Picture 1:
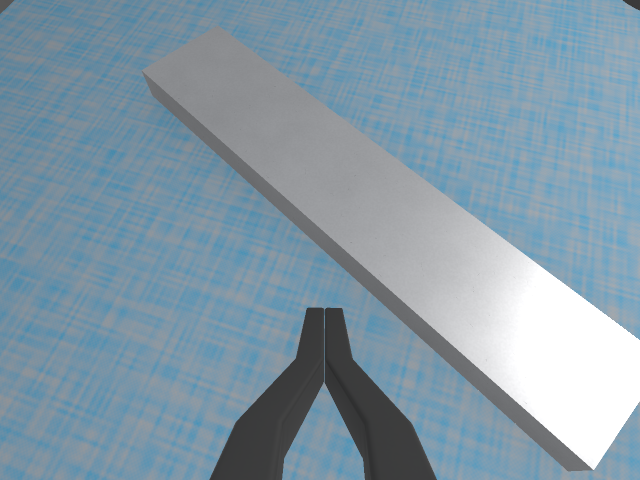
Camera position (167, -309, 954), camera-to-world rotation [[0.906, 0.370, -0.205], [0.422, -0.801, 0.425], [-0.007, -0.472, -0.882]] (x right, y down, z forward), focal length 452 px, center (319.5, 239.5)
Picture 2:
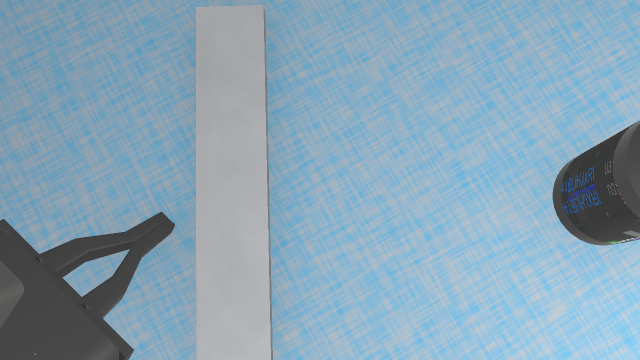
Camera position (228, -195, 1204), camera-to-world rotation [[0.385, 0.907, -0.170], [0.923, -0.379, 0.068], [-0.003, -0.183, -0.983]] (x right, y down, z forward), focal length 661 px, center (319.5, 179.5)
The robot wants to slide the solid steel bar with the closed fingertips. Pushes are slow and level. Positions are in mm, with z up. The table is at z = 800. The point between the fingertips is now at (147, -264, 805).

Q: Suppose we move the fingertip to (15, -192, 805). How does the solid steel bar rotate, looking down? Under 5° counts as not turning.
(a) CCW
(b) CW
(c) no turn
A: c
